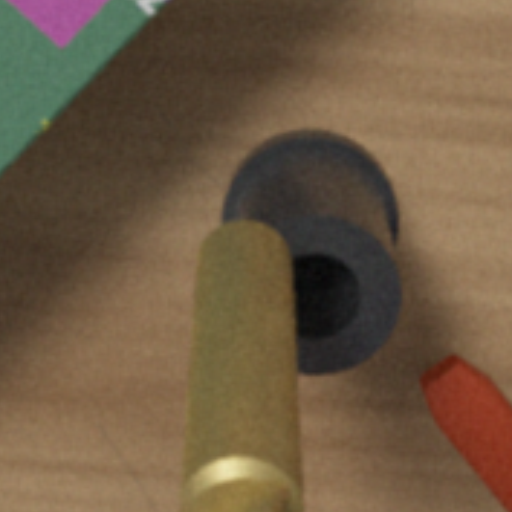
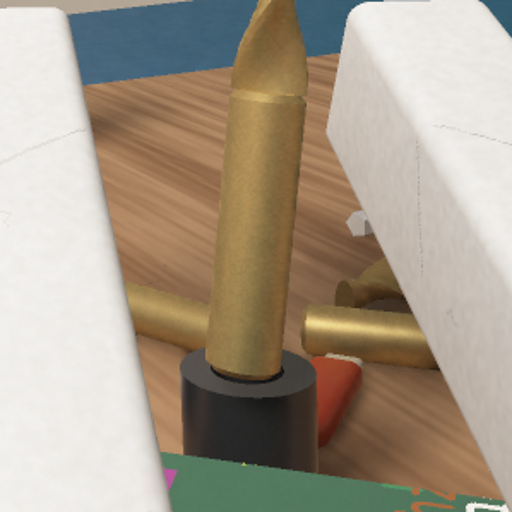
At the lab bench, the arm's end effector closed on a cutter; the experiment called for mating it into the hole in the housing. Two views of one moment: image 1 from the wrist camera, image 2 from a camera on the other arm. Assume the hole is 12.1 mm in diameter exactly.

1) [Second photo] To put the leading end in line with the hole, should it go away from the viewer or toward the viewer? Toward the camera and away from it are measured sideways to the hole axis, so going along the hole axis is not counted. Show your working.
The second photo: leading end at [241, 369], hole at [247, 369]
The first photo: leading end at [243, 256], hole at [314, 296]
Let g be the gap along the axis, d the offset away from the second photo's camera, and s the offset to the right in the second photo
s ≈ -0.9 mm
In the second photo it looks -0.2 mm out along the axis: 0.92 g + 0.4 d = -0.2
In the first photo it looks -8.5 mm across the axis (right is positive): 0.78 d - 0.63 s = -8.5
Solving: g = 4.8 mm, d = -11.6 mm
Answer: Away
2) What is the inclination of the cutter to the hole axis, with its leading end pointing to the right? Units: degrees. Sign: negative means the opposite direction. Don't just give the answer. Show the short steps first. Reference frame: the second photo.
Leading end at [241, 369]
50 mm back along its center line: [270, 67]
If it were straight, that would be at [233, 70]
The difference has a component of 37.7 px to the right
At about 6.64 px/mm, that's 37.7 / 6.64 = 5.7 mm
Its tail end leans asin(5.7 / 50) = 7° that way, so its leading end points to the left
Answer: -7
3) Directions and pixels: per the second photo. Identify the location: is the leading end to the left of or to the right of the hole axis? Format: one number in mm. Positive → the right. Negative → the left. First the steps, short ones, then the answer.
Leading end at [241, 369], hole at [247, 369]
Gap along the axis ≈ 4.9 mm
Pushed straight in, it lands at [242, 398]
Its miss has a component of 5.4 px to the left
Scale that way ≈ 6.25 px/mm
Offset = 5.4 / 6.25 = 0.9 mm
Answer: -0.9
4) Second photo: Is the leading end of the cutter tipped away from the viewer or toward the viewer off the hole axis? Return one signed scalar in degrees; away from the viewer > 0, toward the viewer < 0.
-6
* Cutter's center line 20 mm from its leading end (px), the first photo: [242, 351]
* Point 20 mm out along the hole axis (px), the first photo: [319, 368]
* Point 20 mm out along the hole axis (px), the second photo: [244, 258]
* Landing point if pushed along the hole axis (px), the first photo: [244, 242]
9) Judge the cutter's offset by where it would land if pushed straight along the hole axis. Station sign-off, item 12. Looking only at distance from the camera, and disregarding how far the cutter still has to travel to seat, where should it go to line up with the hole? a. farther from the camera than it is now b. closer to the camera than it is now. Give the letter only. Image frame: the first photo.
a
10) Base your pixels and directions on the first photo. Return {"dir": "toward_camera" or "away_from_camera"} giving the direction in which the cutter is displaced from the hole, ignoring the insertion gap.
{"dir": "toward_camera"}
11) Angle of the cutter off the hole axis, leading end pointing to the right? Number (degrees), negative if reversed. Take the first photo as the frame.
-1
